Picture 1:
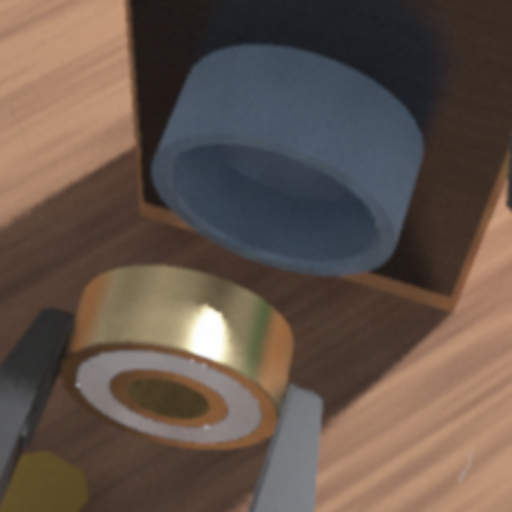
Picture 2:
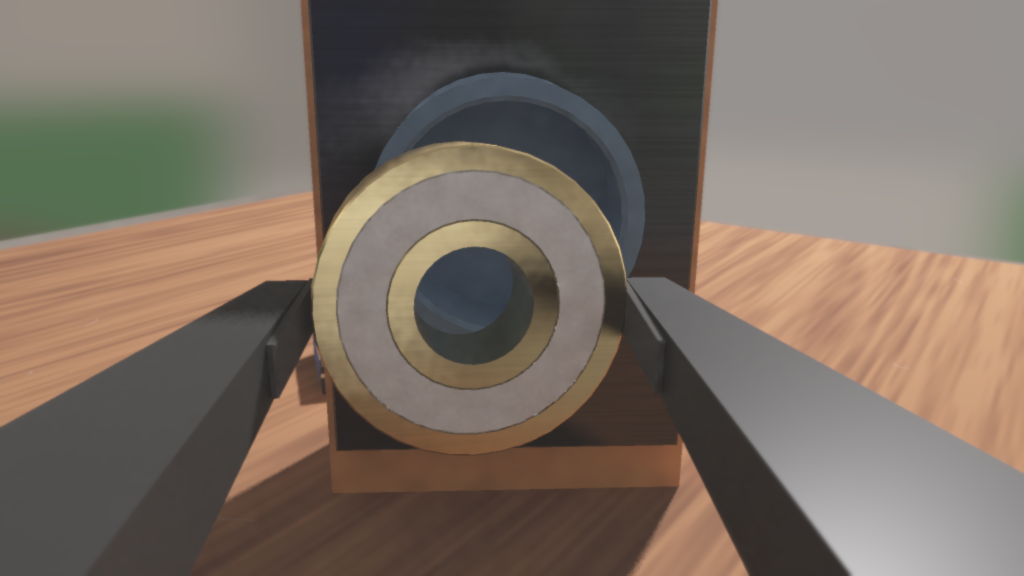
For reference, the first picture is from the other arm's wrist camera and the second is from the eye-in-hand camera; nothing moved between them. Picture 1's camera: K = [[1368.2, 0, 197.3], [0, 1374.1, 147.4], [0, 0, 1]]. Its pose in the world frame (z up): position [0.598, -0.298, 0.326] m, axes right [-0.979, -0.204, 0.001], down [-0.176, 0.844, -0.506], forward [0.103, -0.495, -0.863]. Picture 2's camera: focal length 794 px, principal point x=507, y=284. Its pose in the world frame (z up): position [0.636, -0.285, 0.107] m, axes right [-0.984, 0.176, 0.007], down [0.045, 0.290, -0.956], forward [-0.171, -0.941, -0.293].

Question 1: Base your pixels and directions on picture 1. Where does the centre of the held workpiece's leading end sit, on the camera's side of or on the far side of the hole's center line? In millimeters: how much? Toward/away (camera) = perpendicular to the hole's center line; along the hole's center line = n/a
Far side, 4.7 mm
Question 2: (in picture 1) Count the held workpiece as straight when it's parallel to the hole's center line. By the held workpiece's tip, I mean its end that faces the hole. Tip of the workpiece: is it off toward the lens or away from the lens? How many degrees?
Away from the lens, 6°
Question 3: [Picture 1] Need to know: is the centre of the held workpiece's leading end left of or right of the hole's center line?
Left
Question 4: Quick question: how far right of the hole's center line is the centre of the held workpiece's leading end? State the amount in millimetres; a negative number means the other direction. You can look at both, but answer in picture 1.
-8.1
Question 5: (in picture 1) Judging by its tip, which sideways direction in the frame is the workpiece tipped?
Left
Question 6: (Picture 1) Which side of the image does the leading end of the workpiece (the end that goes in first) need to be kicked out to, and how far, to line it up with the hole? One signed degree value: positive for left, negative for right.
-6°
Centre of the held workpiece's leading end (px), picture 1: x=186, y=325
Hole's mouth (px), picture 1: x=271, y=209
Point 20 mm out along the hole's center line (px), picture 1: x=241, y=292
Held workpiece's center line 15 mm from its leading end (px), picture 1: x=170, y=392
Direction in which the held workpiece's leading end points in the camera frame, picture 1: [0.21, -0.79, 0.57]
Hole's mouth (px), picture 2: x=506, y=220
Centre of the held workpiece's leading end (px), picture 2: x=460, y=282
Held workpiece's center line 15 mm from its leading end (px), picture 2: x=473, y=304
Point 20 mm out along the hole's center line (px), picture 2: x=512, y=246
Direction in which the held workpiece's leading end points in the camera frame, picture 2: [-0.17, -0.20, 0.97]
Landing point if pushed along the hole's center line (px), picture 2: x=461, y=238
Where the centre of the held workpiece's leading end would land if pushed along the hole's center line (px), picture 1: x=231, y=205
